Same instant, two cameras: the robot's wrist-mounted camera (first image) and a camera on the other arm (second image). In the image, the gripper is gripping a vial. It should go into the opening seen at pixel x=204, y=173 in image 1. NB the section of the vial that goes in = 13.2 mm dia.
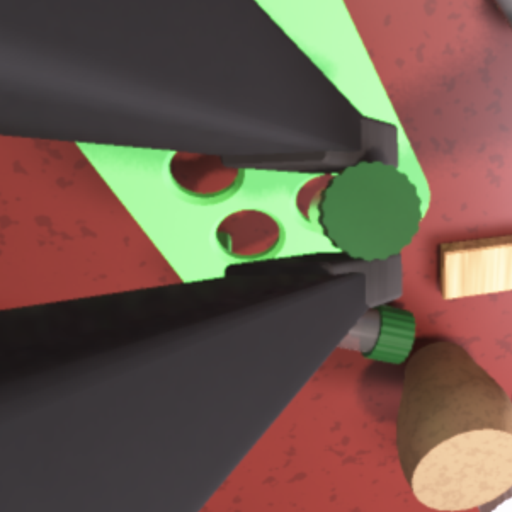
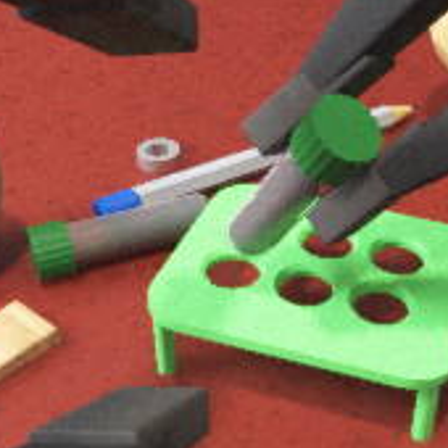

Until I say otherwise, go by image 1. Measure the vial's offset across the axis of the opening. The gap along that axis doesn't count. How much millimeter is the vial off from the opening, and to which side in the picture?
28.1 mm to the right

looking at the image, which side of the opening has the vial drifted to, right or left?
right

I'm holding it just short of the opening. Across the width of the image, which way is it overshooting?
To the right.

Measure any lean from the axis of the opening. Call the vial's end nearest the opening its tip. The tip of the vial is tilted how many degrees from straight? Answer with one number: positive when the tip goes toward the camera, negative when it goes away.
-33°

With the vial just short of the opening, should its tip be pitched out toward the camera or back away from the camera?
Out toward the camera

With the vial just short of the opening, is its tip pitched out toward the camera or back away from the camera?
Back away from the camera

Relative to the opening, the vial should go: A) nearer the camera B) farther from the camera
A
